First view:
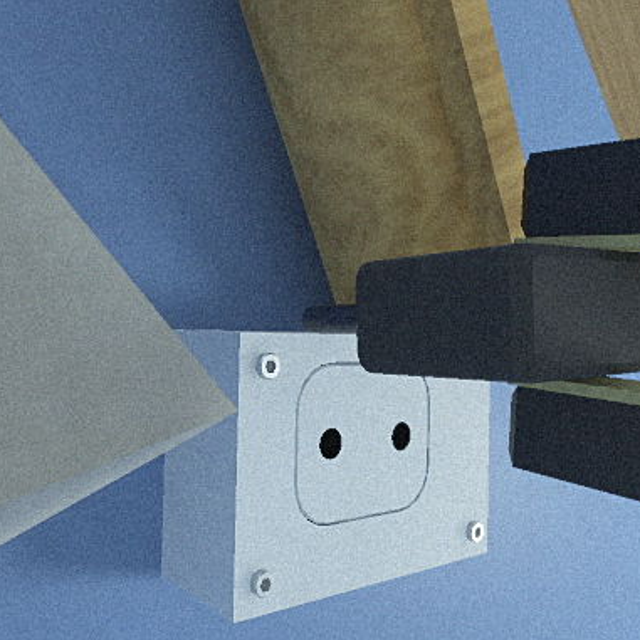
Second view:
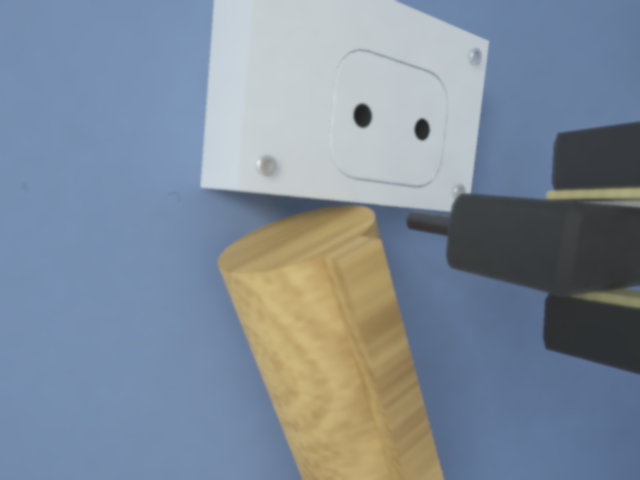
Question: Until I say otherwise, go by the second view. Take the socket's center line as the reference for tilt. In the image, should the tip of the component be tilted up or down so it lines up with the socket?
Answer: down

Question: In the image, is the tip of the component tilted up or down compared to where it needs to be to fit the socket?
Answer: up

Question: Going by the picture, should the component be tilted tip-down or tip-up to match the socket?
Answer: tip-down

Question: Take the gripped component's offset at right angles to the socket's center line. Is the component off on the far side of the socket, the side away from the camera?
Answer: Yes

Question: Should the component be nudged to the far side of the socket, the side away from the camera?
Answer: No

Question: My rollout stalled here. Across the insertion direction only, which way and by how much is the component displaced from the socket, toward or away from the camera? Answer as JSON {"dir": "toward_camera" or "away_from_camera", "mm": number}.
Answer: {"dir": "away_from_camera", "mm": 9.3}

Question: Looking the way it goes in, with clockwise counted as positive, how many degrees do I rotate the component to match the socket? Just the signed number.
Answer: +2

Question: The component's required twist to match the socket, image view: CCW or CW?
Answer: CW

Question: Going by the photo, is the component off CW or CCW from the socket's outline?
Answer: It's off 2° CCW.

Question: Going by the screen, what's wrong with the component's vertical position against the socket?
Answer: It's low

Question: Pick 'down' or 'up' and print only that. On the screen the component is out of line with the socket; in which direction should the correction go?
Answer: up

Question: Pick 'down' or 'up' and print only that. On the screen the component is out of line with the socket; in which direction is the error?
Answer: down
